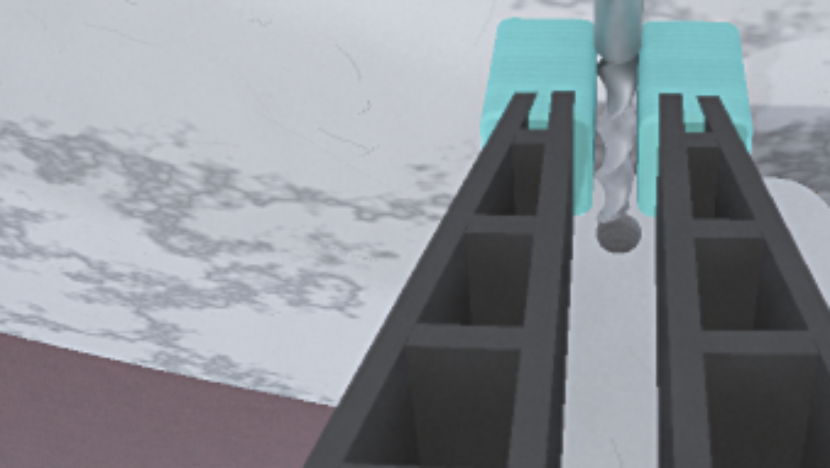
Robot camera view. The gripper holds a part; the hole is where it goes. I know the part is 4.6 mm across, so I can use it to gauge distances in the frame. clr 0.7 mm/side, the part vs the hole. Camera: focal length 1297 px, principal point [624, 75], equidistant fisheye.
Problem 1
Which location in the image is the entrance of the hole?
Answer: [618, 233]
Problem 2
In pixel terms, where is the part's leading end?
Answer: [613, 212]
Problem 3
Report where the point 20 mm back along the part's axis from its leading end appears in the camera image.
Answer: [615, 131]
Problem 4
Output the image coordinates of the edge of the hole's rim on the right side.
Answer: [641, 233]
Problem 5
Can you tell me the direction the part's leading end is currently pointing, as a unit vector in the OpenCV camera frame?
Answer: [-0.02, 0.53, 0.85]
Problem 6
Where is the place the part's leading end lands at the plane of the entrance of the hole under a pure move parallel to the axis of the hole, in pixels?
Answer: [612, 245]
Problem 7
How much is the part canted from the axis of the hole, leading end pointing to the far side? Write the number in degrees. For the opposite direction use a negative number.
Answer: -0.4
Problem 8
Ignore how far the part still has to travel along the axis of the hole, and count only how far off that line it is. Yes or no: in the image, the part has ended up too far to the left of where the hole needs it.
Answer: Yes
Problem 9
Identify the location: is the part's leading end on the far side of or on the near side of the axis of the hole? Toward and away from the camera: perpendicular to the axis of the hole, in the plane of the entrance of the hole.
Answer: near side
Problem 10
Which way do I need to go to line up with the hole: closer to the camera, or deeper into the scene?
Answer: Deeper into the scene.
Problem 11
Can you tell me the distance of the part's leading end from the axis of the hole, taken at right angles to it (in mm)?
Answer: 1.9
